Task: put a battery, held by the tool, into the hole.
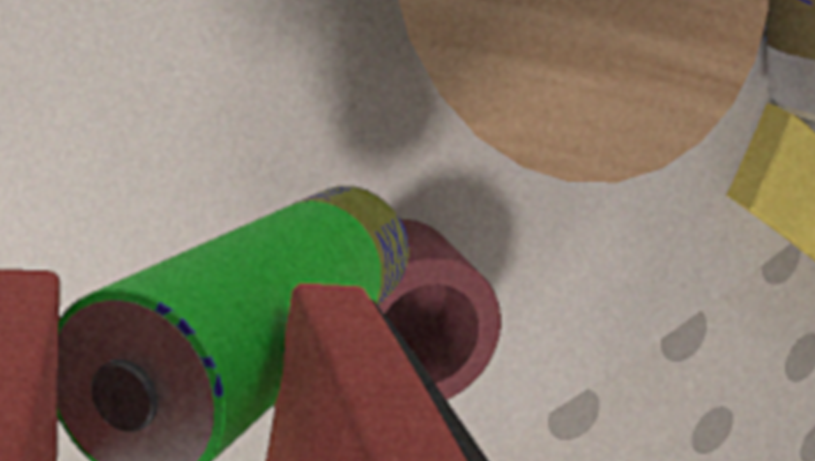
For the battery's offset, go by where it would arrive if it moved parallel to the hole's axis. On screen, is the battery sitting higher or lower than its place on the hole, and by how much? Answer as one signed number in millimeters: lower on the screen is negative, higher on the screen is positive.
+20.8 mm

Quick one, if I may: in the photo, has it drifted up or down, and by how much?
Up, 20.8 mm

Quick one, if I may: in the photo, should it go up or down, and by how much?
Down, 20.8 mm

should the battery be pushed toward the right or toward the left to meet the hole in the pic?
toward the right

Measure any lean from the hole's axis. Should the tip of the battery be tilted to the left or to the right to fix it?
The tip should be tilted to the left.

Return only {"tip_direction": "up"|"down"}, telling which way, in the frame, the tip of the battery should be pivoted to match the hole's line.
{"tip_direction": "up"}

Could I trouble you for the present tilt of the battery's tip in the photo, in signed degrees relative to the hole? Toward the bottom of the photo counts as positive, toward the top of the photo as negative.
+3°

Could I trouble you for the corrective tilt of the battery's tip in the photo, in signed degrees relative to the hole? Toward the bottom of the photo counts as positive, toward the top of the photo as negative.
-3°
